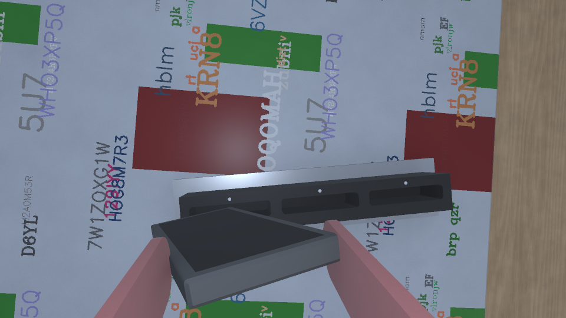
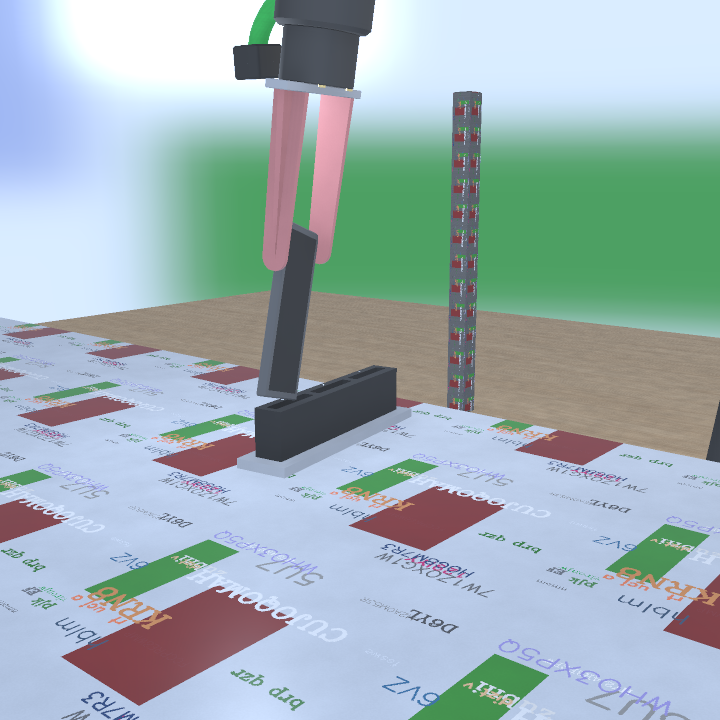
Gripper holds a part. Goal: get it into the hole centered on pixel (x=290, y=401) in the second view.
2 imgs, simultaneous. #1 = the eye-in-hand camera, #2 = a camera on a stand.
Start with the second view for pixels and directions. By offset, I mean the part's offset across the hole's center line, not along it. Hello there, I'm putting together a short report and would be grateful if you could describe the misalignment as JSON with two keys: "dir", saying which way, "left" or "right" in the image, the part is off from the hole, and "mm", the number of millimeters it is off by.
{"dir": "left", "mm": 10.2}

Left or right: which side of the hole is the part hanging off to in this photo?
left

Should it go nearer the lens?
No

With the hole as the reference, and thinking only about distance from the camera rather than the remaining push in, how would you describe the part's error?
Closer to the camera than the target

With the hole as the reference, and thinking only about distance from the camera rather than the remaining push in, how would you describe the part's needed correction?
Further from the camera

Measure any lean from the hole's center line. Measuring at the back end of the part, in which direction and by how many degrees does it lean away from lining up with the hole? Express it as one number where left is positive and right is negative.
-9°

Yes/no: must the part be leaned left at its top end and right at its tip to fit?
yes

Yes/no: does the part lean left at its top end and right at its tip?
no

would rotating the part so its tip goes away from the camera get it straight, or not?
yes
